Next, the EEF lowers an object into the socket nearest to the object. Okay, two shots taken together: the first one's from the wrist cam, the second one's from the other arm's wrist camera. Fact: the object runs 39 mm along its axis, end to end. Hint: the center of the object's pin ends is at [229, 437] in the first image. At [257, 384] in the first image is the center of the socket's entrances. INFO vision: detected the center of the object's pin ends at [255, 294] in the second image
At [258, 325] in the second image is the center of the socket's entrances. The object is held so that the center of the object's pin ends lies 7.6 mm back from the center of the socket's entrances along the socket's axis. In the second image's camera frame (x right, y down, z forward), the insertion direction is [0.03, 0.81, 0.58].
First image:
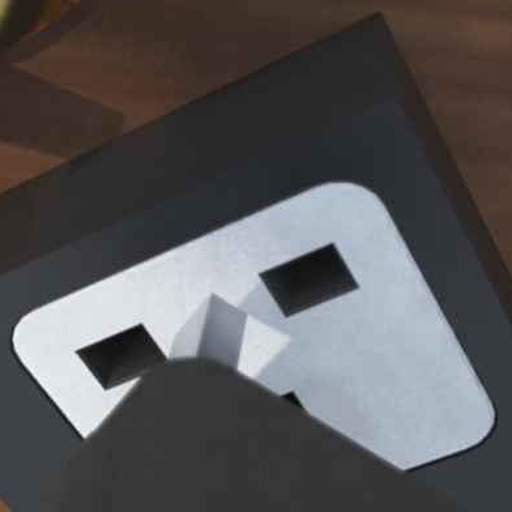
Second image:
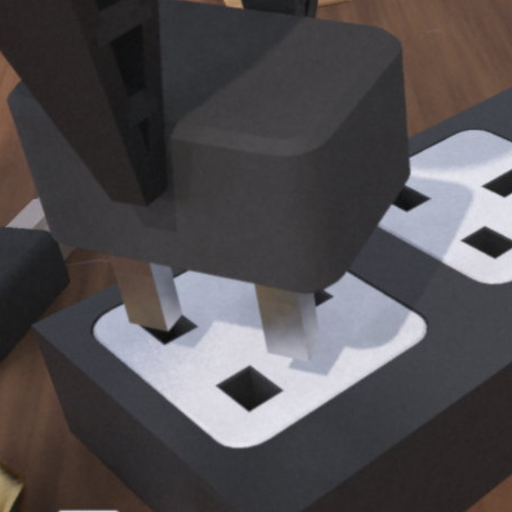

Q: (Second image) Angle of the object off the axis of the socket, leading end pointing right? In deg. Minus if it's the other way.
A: -1
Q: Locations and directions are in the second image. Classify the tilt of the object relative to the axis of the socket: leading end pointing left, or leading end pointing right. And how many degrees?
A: 1 deg left
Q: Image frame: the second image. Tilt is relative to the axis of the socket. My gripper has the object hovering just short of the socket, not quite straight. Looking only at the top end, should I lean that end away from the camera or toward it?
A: Away from the camera.
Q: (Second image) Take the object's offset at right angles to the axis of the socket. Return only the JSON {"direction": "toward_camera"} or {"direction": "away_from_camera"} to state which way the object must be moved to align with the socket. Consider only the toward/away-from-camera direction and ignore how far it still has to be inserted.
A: {"direction": "away_from_camera"}
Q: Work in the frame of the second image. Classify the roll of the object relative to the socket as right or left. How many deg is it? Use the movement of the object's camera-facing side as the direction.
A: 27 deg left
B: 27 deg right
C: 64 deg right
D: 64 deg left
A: B
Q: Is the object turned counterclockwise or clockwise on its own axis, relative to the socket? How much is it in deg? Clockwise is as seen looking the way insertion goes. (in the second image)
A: 27 deg counterclockwise
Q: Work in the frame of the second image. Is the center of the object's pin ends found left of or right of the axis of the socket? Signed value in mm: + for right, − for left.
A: 0.5
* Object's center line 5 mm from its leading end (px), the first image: [222, 474]
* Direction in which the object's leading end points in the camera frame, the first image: [0.09, -0.50, 0.86]
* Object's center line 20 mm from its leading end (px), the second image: [234, 183]
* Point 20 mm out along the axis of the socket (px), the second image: [236, 217]
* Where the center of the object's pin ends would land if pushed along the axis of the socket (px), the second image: [263, 334]
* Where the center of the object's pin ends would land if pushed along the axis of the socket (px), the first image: [234, 387]
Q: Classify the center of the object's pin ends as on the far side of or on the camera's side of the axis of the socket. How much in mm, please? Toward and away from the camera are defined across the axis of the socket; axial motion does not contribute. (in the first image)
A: 0.6 mm to the far side
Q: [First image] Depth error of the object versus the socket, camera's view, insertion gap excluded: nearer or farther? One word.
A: farther
